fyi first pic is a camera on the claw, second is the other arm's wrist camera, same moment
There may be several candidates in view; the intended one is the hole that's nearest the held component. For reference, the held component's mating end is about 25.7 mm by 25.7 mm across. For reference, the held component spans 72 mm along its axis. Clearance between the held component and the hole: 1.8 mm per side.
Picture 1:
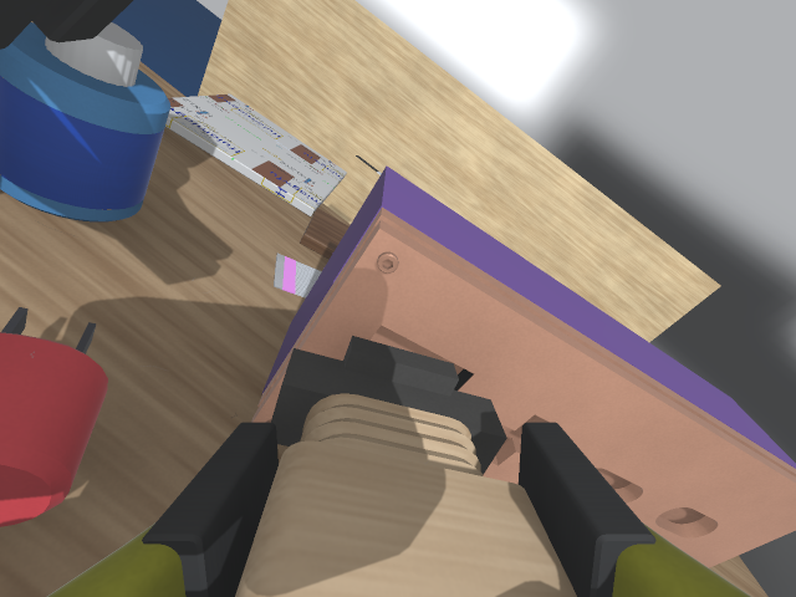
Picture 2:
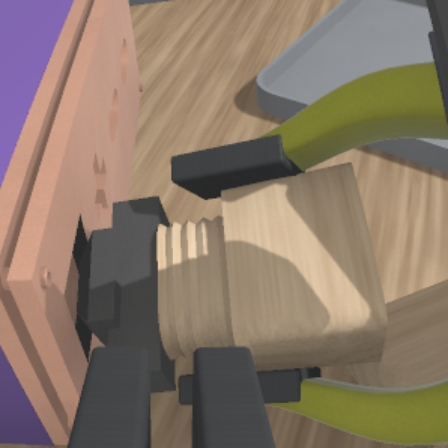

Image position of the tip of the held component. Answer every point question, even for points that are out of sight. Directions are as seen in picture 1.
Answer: (385, 378)
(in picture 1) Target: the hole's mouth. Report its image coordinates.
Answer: (398, 385)
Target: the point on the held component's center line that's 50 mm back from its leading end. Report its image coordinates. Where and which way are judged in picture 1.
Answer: (398, 586)
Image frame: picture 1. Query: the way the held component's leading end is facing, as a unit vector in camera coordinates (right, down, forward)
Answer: [-0.07, -0.45, 0.89]
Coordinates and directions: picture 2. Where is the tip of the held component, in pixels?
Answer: (87, 299)
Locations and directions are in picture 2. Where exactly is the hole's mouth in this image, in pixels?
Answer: (83, 289)
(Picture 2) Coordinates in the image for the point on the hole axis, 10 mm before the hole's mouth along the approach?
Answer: (119, 288)
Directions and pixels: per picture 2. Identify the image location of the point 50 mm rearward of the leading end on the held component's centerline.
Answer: (278, 275)
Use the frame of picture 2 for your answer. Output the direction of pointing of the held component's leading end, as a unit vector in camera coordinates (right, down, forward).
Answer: [-0.97, 0.16, 0.16]
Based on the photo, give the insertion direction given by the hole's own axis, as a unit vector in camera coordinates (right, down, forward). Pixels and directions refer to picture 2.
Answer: [-0.99, 0.06, 0.08]
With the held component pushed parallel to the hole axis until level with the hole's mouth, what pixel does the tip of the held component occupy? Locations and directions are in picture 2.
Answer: (79, 299)
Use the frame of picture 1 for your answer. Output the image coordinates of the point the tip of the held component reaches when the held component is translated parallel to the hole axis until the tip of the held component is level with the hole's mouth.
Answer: (385, 373)
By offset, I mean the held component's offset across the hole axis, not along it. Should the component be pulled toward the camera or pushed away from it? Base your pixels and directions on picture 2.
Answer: pushed
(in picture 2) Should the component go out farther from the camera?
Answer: Yes
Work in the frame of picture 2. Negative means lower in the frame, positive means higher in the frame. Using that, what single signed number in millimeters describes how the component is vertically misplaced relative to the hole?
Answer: -3 mm
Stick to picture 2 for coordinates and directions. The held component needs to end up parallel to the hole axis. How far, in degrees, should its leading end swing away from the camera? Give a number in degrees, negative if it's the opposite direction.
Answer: -6
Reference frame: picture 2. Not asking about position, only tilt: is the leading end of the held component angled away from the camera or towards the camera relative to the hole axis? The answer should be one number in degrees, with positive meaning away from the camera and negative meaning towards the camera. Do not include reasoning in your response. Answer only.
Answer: 6
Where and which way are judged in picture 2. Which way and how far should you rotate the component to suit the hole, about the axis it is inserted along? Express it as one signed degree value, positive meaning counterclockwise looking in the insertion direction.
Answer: -13°
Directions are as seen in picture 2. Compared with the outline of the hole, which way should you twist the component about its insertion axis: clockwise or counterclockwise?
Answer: Twist it clockwise.
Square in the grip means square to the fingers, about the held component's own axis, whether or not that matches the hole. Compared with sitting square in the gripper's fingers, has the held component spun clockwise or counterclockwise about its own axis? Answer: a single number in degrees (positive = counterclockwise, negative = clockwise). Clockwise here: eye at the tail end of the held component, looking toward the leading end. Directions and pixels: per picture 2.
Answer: -20
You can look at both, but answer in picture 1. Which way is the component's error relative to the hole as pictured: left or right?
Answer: Left
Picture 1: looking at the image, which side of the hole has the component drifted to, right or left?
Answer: left
